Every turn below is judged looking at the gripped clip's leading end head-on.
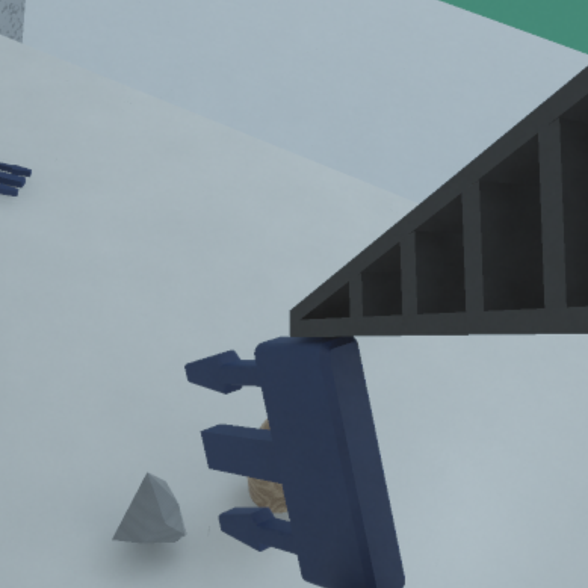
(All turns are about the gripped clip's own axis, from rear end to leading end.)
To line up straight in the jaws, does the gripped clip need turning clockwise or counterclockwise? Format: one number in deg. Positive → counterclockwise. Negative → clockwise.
12
